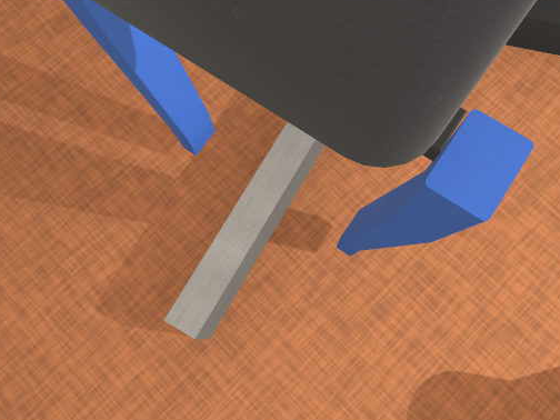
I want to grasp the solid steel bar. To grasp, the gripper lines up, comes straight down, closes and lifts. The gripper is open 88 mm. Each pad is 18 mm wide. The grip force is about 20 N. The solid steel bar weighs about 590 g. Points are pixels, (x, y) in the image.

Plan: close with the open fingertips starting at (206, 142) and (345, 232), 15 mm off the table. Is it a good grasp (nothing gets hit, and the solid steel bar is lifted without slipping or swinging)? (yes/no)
yes
